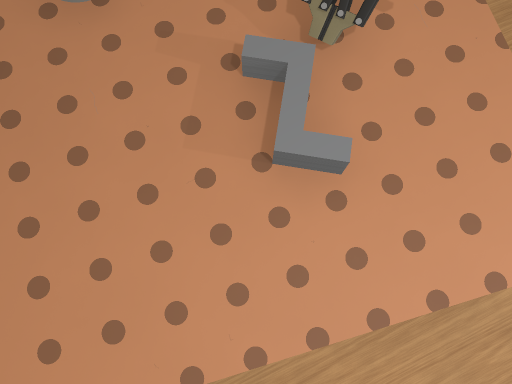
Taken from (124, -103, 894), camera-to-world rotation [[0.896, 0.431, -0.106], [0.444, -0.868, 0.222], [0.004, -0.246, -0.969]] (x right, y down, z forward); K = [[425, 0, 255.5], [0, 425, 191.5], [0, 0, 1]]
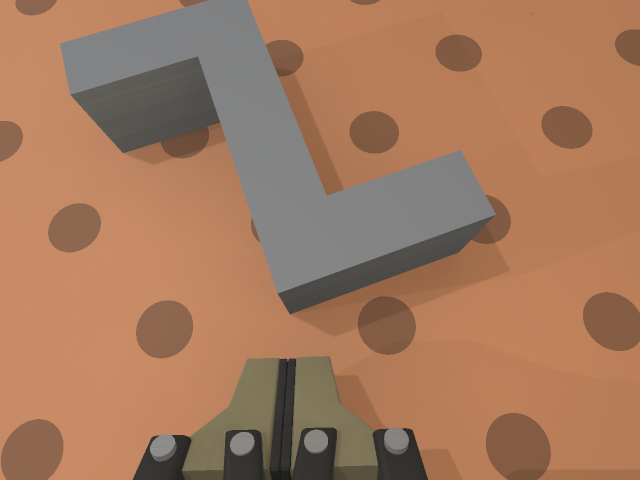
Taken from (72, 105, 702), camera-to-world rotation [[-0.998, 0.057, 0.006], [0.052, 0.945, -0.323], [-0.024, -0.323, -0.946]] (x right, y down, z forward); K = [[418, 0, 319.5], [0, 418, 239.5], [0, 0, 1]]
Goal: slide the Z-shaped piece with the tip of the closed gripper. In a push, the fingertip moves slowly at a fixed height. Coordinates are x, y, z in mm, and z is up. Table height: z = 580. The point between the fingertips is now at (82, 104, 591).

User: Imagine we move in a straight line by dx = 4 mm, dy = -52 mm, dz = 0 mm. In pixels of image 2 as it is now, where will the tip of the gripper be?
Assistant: (270, 197)

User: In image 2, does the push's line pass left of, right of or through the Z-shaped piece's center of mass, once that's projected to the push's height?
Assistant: Through it

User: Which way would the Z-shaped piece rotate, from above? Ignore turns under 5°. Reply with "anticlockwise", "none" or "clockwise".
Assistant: none
